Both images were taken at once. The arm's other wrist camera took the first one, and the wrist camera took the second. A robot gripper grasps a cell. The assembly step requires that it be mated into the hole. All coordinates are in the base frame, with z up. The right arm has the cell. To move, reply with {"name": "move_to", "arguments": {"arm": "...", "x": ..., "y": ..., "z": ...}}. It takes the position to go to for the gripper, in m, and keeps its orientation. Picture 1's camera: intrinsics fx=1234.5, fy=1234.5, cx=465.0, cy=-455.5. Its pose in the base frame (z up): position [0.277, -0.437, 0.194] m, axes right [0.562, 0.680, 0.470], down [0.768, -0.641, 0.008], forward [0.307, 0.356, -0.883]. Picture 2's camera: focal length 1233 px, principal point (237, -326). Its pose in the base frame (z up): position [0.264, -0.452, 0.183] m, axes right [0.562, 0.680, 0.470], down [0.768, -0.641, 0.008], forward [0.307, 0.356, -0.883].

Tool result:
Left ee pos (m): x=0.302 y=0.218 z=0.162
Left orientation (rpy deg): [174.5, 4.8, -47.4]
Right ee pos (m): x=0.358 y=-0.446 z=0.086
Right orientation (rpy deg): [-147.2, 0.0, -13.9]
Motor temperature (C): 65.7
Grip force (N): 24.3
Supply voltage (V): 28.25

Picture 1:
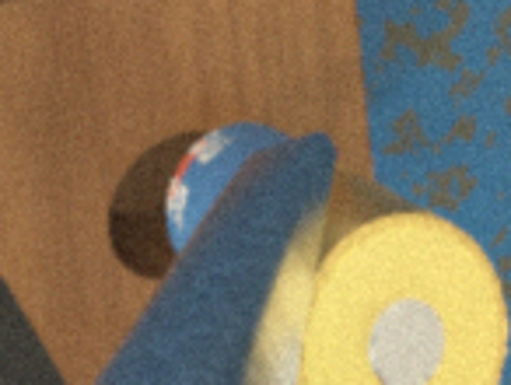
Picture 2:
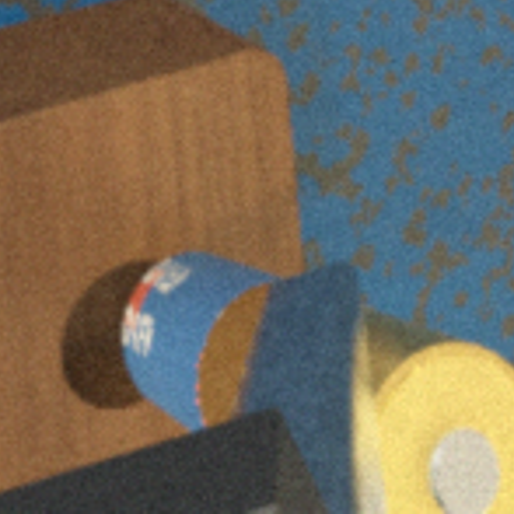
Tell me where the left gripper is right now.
x=0.302 y=0.218 z=0.162

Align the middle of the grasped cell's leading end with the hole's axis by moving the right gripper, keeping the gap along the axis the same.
{"name": "move_to", "arguments": {"arm": "right", "x": 0.356, "y": -0.452, "z": 0.086}}

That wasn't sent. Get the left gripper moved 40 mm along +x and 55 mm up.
{"name": "move_to", "arguments": {"arm": "left", "x": 0.342, "y": 0.218, "z": 0.217}}
